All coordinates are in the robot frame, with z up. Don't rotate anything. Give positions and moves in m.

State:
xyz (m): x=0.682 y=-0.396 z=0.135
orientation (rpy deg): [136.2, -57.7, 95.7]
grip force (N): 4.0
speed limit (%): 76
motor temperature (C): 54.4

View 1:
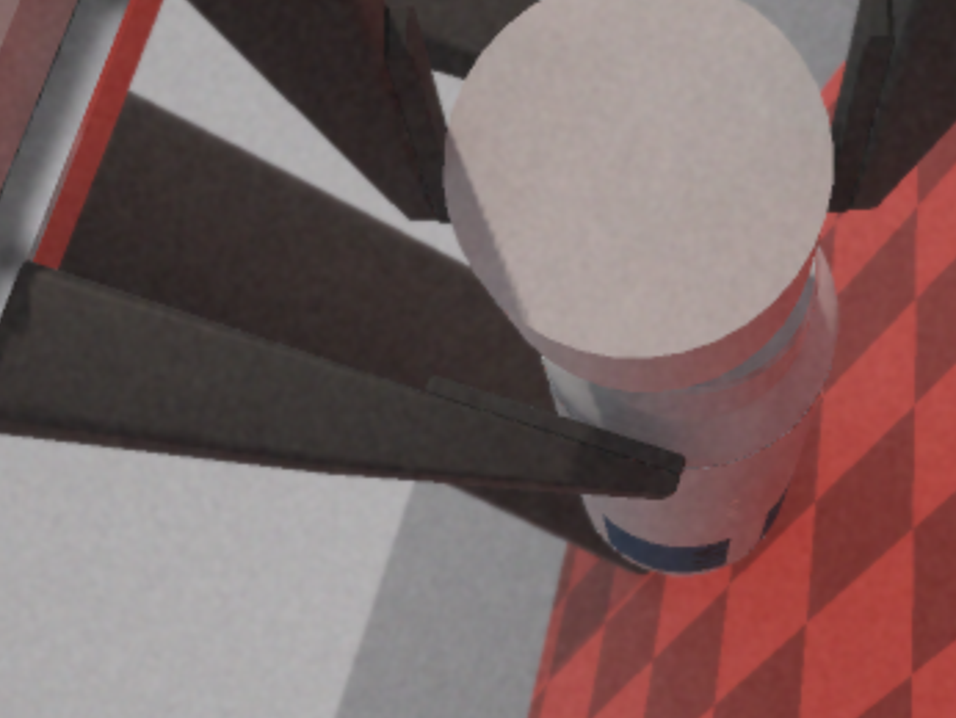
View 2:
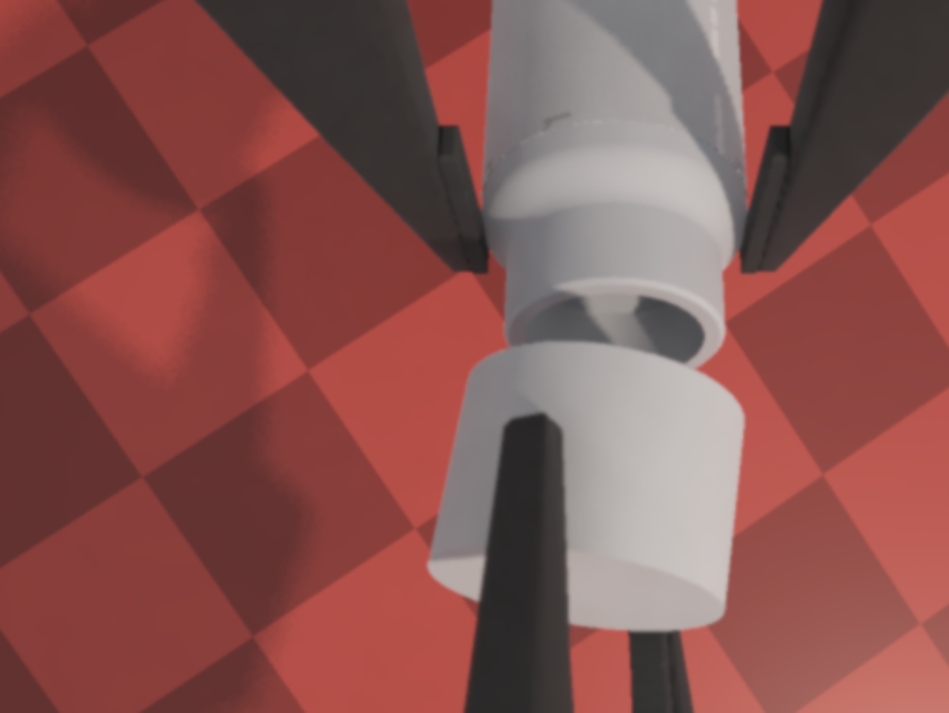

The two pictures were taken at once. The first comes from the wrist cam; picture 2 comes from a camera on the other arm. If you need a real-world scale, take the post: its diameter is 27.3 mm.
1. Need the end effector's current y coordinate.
-0.396

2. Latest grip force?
4.0 N

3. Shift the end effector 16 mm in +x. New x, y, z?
x=0.698 y=-0.396 z=0.135
